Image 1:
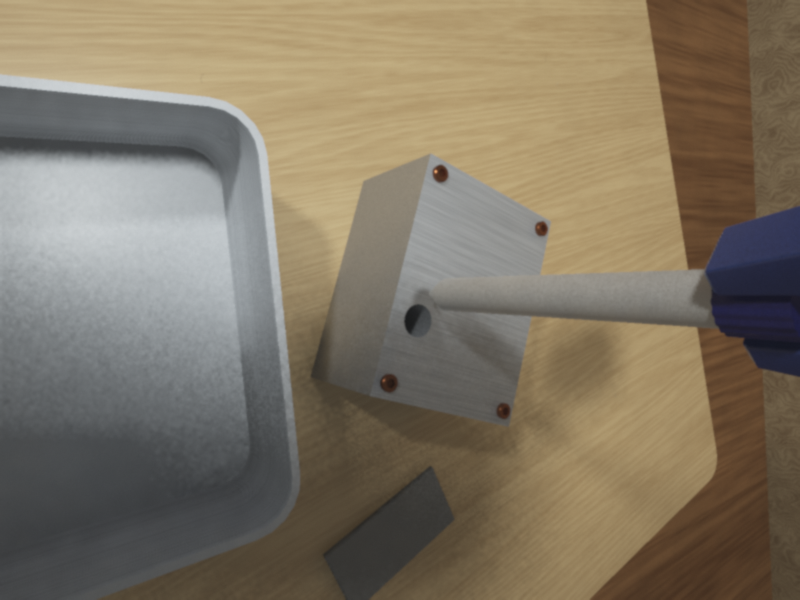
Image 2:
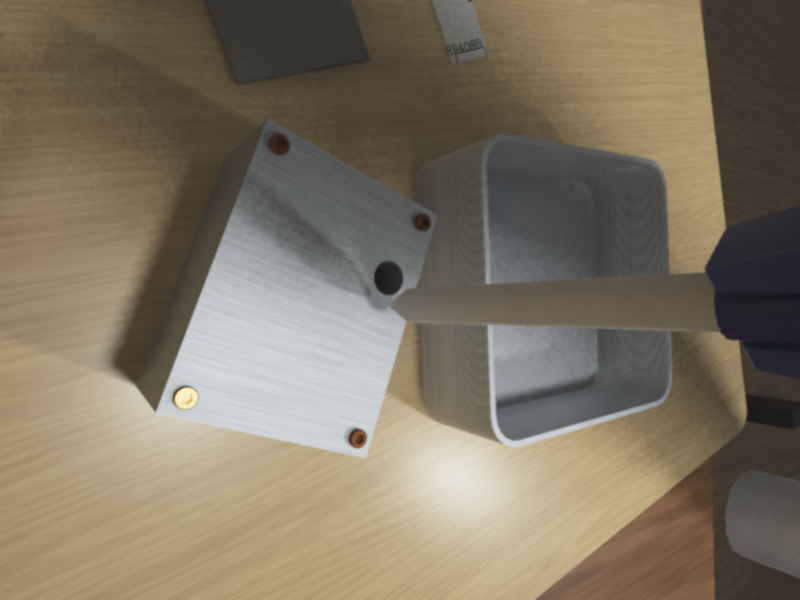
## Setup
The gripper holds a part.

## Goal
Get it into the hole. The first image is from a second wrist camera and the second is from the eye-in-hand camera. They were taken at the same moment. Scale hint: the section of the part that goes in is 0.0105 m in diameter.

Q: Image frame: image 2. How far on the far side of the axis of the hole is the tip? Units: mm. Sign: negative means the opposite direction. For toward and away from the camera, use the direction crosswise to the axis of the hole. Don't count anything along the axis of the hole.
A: -2.3

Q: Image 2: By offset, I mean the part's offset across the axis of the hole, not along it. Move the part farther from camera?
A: Yes

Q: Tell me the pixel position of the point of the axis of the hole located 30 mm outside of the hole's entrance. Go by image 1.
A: (476, 324)

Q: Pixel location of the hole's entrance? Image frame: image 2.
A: (388, 278)

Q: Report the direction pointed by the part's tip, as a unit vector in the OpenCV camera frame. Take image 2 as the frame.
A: [-0.61, 0.01, 0.79]

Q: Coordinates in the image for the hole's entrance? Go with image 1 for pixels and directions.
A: (418, 320)

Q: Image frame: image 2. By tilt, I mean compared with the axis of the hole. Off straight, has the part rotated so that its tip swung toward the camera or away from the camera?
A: Toward the camera

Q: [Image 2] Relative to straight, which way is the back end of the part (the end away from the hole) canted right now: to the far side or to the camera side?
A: Far side

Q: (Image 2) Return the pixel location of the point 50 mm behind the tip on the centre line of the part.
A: (517, 304)

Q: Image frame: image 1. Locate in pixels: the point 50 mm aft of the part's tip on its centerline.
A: (540, 295)

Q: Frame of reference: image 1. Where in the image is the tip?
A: (432, 294)

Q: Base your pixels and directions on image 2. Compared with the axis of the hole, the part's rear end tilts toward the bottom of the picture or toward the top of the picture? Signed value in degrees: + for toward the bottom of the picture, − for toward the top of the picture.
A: -1

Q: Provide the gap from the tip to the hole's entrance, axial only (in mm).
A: 6.1 mm

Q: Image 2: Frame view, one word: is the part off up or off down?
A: down

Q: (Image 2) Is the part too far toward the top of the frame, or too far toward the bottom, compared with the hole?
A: Too far toward the bottom

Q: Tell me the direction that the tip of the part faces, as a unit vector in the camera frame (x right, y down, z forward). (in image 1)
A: [-0.48, -0.02, 0.88]

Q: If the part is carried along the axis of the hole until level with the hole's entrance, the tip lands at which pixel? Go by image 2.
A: (383, 305)

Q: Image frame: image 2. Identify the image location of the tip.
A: (393, 305)

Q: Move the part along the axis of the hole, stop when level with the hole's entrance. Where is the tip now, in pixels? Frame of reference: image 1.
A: (421, 294)

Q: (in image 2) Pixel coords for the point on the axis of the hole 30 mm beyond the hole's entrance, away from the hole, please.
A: (444, 274)

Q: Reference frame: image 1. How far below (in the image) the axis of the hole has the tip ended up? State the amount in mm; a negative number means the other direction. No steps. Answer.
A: -9.1
